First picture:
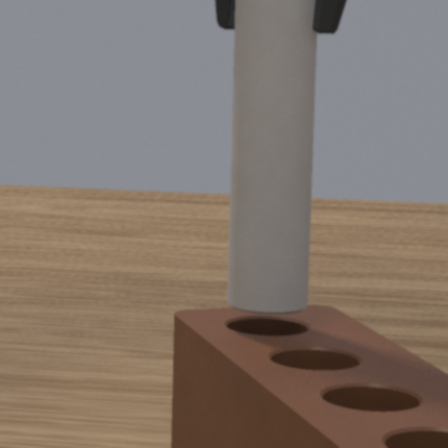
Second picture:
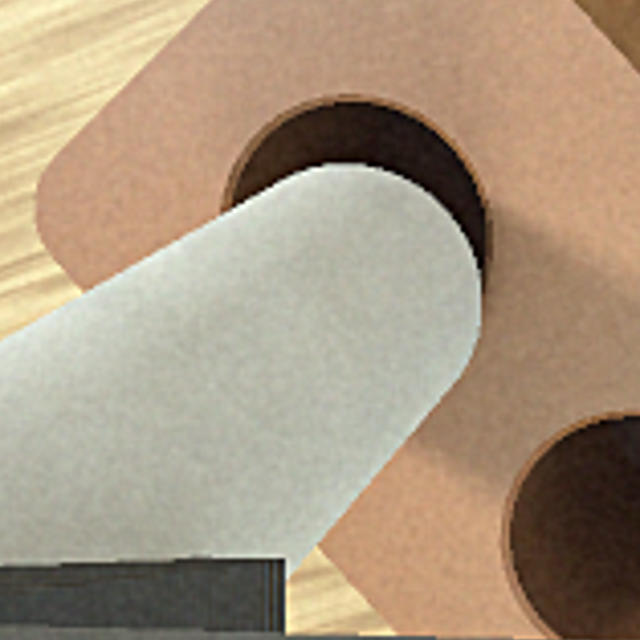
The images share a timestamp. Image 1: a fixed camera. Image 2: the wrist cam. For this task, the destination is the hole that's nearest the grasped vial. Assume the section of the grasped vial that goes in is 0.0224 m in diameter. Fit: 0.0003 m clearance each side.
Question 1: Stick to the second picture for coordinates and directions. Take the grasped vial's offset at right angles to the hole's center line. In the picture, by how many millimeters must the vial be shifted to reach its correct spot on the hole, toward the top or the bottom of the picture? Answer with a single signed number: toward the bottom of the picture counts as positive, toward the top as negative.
-3.9 mm
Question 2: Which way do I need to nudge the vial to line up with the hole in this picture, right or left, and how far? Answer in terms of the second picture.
Left, 1.4 mm
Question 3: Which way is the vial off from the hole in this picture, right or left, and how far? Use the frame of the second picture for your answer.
Right, 1.4 mm
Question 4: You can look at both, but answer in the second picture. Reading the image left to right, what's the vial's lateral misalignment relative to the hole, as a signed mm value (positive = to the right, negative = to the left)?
+1.4 mm
